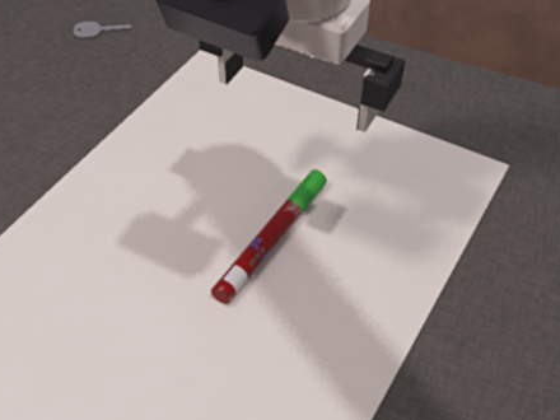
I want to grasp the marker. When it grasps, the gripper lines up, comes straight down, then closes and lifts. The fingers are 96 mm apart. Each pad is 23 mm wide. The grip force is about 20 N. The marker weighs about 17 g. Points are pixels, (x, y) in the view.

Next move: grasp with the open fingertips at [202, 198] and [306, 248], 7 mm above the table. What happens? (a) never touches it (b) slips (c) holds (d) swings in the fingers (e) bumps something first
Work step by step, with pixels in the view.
Way in: clear.
The fingers overlap it by 9 mm from their tips.
Width at the pads: 15 mm
Once gripped, the pads press on it head-on.
Weight: about 17 g
Center of mass: [272, 232], 1 mm horizontally from the middle of where it's gripped
The pads can hold that.
Answer: c
